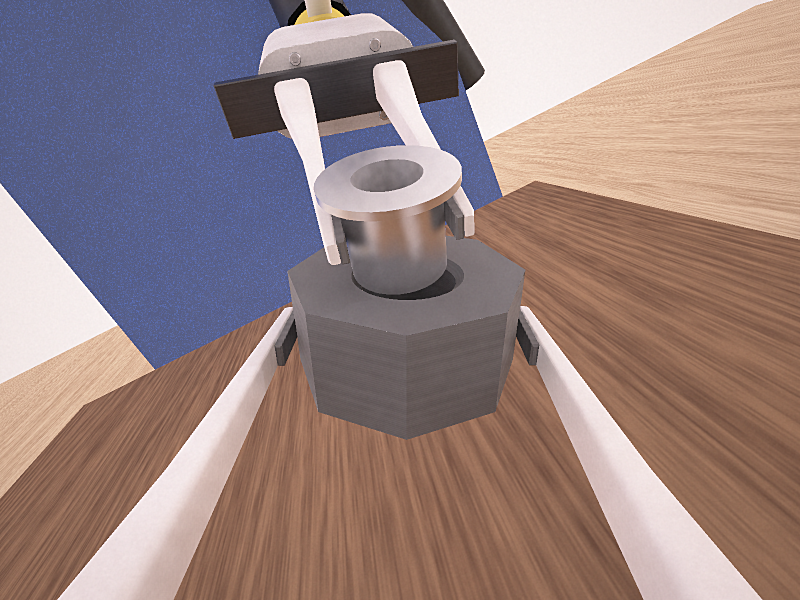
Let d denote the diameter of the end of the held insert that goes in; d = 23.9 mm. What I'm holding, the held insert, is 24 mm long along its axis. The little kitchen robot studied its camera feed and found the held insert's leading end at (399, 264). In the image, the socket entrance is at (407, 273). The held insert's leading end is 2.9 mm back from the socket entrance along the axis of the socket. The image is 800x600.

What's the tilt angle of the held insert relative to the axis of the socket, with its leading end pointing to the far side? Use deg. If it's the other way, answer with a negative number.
12
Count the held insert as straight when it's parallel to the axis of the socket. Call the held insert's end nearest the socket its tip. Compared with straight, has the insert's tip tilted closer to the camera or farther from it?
Farther from the camera.
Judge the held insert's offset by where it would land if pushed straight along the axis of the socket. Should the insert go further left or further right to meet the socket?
right
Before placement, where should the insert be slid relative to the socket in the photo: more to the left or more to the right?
It should be slid more to the right.
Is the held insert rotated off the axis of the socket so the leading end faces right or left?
right
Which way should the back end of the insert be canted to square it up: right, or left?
It should be canted right.
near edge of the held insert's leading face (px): (400, 294)
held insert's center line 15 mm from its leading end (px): (392, 211)
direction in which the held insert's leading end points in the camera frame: [0.12, 0.75, 0.65]
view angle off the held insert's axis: 55°
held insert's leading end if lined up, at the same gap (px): (407, 262)
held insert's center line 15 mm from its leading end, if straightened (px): (399, 205)
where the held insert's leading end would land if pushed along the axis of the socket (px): (399, 274)
